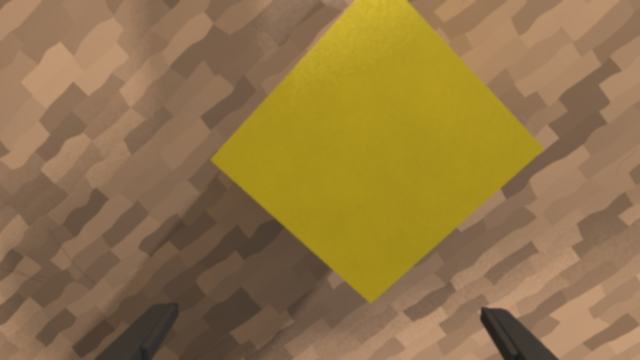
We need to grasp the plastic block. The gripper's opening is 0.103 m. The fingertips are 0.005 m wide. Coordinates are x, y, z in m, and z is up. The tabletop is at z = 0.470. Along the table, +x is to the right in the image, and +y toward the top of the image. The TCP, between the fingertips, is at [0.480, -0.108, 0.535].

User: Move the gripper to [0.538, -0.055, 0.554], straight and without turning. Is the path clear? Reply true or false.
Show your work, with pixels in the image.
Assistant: Path of the gripper's tip: [328, 310] to [551, 175]
Height above the table: 0.065 m to 0.084 m
After 0.056 m, a finger hits the plastic block at [286, 225].
Answer: false

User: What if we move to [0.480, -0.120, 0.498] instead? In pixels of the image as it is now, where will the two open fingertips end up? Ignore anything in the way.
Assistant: [210, 288] and [447, 291]

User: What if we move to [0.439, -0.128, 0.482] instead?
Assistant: [136, 285] and [351, 287]

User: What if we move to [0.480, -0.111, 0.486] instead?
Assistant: [215, 257] and [442, 260]

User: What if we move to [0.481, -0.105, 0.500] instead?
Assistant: [209, 258] and [455, 261]
